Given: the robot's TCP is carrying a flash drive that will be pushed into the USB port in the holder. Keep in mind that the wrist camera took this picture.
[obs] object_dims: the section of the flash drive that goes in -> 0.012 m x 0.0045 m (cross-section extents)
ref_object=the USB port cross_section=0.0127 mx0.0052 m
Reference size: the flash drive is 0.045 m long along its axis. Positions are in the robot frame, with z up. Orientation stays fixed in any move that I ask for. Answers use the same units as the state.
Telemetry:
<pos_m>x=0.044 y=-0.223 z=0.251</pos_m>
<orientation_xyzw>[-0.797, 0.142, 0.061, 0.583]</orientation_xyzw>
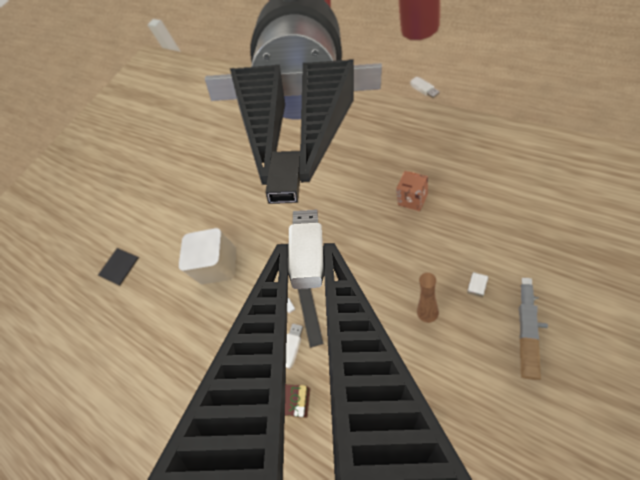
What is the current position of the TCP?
x=0.044 y=-0.223 z=0.251
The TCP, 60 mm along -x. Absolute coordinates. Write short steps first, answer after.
Now at x=0.044 y=-0.223 z=0.251
Move by x=-0.060 y=0.000 z=0.000
x: 0.044 - 0.060 = -0.016
y: -0.223 + 0.000 = -0.223
z: 0.251 + 0.000 = 0.251
Answer: x=-0.016 y=-0.223 z=0.251
